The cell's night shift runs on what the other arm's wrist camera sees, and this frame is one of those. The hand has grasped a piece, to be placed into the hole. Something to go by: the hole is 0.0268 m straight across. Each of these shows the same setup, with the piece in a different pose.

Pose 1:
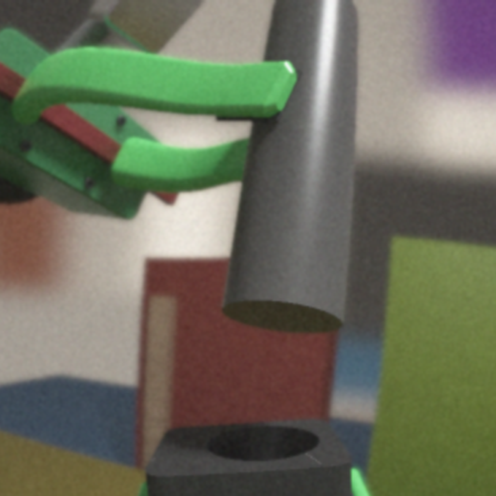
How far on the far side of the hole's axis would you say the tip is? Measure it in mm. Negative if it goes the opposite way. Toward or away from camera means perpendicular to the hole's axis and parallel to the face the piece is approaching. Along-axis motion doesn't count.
-3.6
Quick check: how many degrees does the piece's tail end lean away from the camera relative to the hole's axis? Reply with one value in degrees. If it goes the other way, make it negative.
+17
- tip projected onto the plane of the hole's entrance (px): (287, 445)

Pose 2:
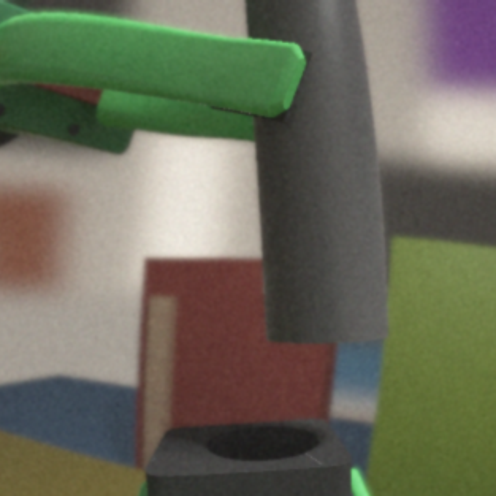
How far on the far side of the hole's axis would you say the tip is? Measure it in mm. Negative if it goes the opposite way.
-4.1
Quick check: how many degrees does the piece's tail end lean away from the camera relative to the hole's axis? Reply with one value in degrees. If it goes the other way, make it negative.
0
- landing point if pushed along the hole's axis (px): (329, 444)

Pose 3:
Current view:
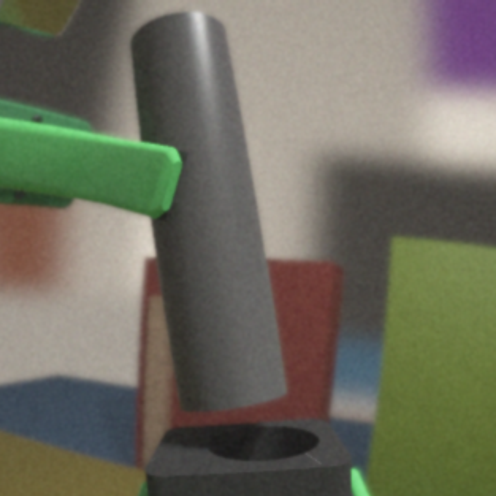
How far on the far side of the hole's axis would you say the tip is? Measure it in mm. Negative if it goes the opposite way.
+6.6
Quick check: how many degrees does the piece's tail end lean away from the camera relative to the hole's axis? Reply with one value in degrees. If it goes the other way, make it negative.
+4
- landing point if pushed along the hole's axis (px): (235, 435)

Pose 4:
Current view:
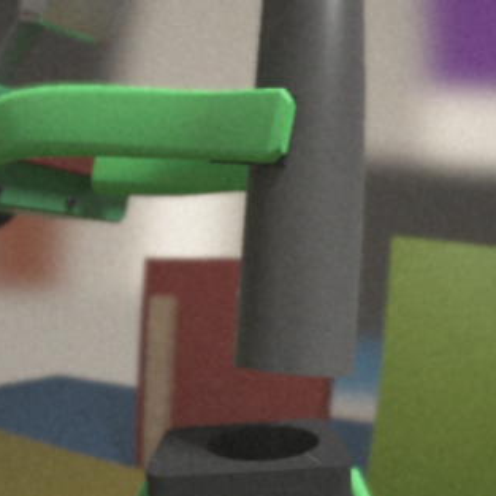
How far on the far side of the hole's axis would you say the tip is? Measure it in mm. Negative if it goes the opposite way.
-2.8
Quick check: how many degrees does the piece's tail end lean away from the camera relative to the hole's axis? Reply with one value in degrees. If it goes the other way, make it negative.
+4
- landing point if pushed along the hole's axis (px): (295, 443)

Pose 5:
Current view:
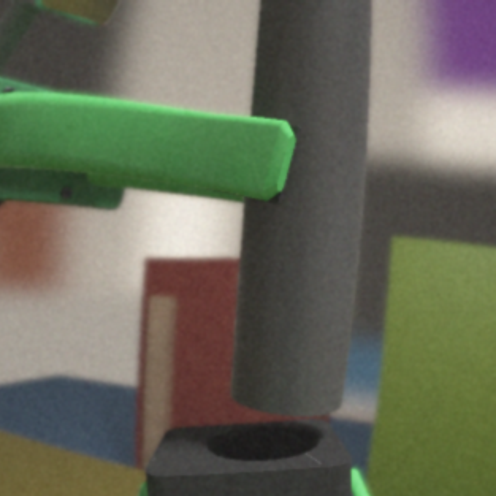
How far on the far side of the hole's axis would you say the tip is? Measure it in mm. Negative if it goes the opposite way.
+2.3
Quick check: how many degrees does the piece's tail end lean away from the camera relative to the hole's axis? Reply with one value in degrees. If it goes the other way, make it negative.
-5
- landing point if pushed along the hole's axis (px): (287, 437)
